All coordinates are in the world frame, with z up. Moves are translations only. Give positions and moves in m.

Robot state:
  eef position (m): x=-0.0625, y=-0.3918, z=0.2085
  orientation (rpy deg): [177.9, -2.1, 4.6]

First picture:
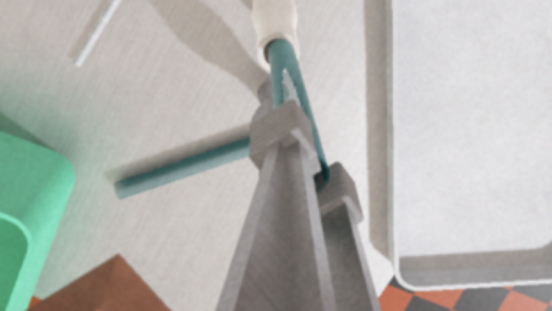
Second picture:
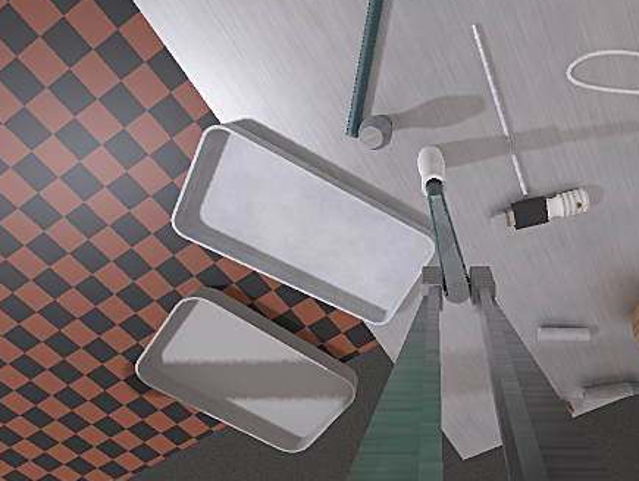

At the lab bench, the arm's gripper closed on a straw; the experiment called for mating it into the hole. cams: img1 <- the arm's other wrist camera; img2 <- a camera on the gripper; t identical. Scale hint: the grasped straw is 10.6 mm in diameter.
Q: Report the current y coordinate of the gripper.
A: -0.3918
